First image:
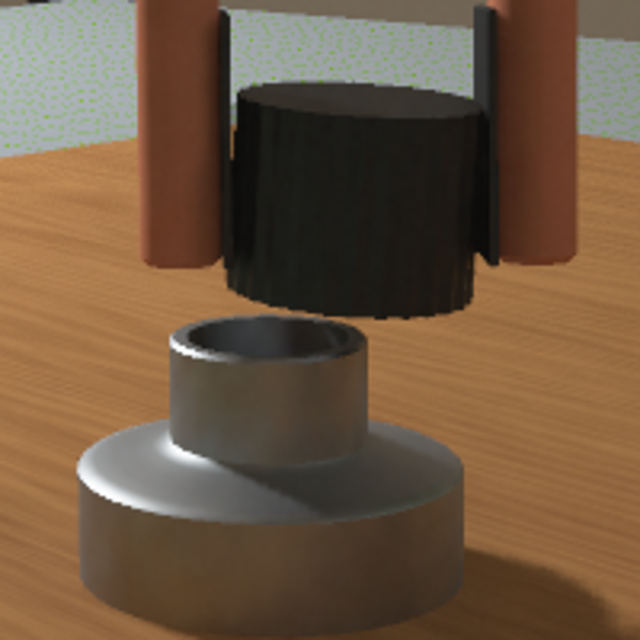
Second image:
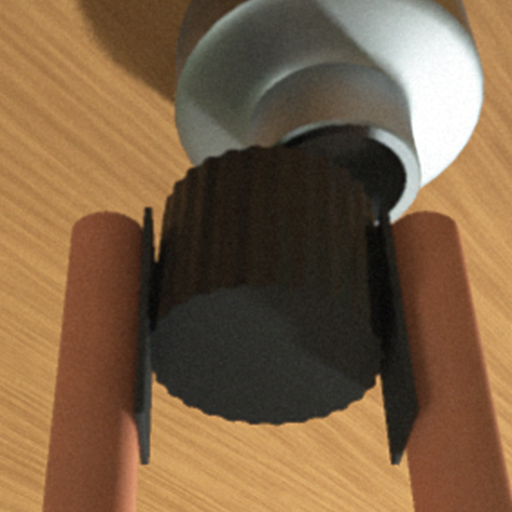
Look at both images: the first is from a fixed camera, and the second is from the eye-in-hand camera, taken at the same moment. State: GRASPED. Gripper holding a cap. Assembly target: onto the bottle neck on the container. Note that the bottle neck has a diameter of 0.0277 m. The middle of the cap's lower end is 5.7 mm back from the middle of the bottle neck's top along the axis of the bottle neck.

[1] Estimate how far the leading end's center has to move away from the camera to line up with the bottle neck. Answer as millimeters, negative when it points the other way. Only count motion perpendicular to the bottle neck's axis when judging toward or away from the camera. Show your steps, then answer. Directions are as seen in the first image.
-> The first image: leading end at (348, 290), bottle neck at (268, 336)
The second image: leading end at (268, 224), bottle neck at (336, 186)
Let g be the gap along the axis, d the offset away from the first image's camera, and s the offset to the right in the first image
s ≈ 11.2 mm
In the first image it looks 6.4 mm out along the axis: 0.97 g + 0.24 d = 6.4
In the second image it looks 4.5 mm out along the axis: 0.7 g + 0.69 d - 0.18 s = 4.5
Solving: g = 5.7 mm, d = 3.7 mm
Final answer: -3.7
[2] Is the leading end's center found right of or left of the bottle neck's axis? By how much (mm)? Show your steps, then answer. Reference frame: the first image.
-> Leading end at (348, 290), bottle neck at (268, 336)
Gap along the axis ≈ 5.7 mm
Pushed straight on, it lands at (348, 330)
Its miss has a component of 80.3 px right
Scale that way ≈ 7.2 px/mm
Offset = 80.3 / 7.2 = 11.2 mm
Final answer: Right, 11.2 mm
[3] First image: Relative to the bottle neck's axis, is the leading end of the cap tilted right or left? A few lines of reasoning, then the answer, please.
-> Leading end at (348, 290)
20 mm back along its center line: (357, 150)
If it were straight, that would be at (348, 150)
The difference has a component of 9.6 px right
At about 7.29 px/mm, that's 9.6 / 7.29 = 1.3 mm
Its rear end leans asin(1.3 / 20) = 4° that way, so its leading end points left
Final answer: Left
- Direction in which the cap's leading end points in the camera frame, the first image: [-0.04, 0.98, 0.17]
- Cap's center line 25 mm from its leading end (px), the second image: (264, 349)
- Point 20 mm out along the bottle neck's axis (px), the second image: (348, 279)
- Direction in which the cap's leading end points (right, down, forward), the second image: [0.07, -0.75, 0.65]
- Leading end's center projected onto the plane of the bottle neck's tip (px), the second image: (266, 199)
